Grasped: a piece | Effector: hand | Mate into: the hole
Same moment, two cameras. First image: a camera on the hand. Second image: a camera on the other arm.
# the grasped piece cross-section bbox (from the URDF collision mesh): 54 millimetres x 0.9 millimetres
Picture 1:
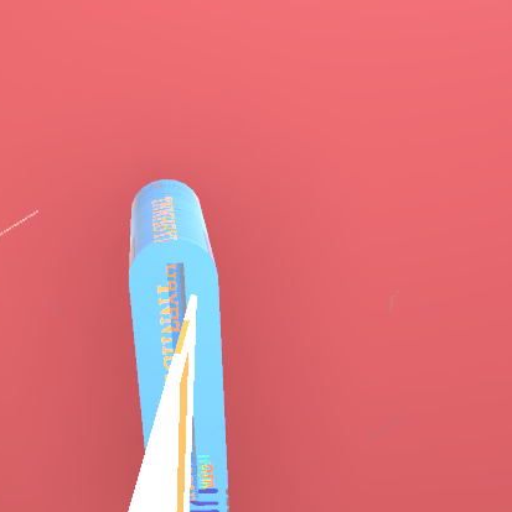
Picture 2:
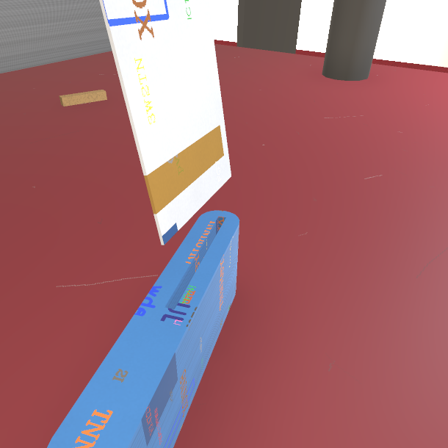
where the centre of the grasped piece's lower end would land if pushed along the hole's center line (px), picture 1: [182, 376]
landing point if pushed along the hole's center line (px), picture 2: [202, 250]
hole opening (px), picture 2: [199, 255]
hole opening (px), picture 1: [183, 390]

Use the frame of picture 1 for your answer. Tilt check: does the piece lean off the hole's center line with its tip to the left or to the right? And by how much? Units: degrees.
10° right

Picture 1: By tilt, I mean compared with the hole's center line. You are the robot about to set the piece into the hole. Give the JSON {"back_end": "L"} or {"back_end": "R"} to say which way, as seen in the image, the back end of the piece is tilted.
{"back_end": "L"}
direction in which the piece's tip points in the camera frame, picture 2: [0.15, 0.83, 0.54]
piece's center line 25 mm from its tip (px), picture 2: [187, 126]

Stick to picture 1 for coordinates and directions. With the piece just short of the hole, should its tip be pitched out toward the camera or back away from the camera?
Out toward the camera

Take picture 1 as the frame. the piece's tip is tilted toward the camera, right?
no

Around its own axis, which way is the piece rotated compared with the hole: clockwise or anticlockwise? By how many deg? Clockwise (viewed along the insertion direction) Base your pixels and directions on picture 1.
5° clockwise

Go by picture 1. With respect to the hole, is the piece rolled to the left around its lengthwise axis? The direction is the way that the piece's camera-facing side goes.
no
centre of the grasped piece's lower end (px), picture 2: [201, 205]
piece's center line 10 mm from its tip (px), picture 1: [181, 473]

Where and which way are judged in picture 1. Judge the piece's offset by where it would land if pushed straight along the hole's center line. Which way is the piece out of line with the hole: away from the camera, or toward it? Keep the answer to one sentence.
It is out of line toward the camera.

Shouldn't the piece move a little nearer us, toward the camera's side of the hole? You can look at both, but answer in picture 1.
No
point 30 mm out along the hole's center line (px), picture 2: [198, 175]
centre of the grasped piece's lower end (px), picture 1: [189, 436]
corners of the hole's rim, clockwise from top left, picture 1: [166, 263], [183, 262], [199, 500], [184, 500]
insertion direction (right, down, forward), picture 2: [0.00, 0.77, 0.64]

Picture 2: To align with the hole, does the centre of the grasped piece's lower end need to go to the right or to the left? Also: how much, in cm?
0.10 cm left

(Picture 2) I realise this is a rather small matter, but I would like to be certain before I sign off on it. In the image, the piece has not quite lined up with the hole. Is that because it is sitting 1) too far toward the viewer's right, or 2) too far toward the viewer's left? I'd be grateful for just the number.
1
